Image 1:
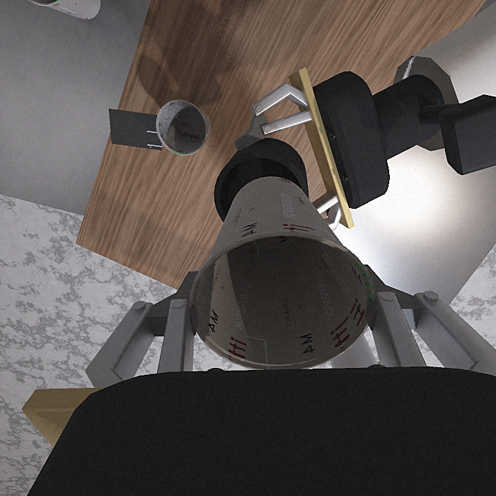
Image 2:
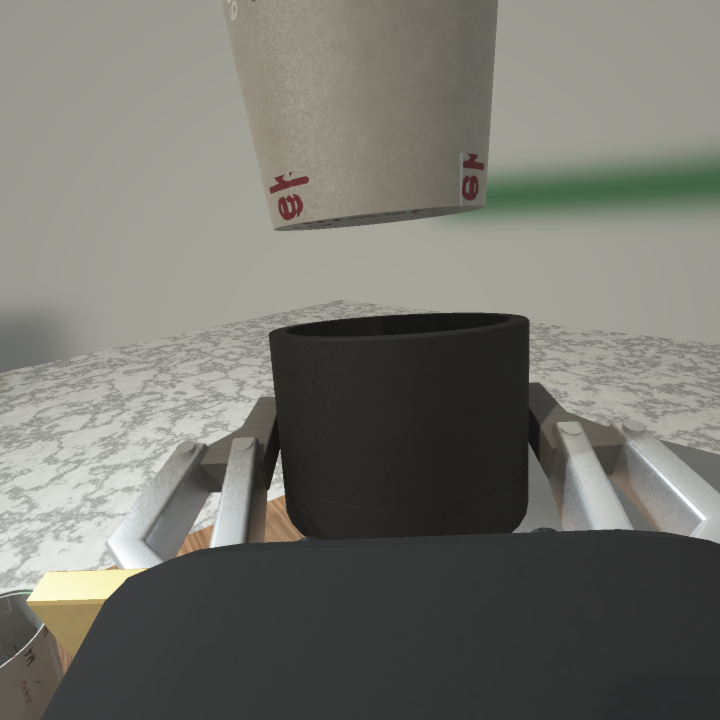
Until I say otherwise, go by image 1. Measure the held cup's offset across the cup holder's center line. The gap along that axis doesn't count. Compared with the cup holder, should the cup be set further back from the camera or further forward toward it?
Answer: Further back

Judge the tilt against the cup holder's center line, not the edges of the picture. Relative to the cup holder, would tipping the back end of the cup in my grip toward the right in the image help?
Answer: No

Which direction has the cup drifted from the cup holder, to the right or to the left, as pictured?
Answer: It has drifted to the right.

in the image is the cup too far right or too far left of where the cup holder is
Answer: too far right

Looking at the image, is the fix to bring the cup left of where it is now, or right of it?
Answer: The fix is to bring it left.

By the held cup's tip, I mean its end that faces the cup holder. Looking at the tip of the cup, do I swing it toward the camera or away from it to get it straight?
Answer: Toward

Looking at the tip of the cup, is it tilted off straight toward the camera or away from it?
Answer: Away
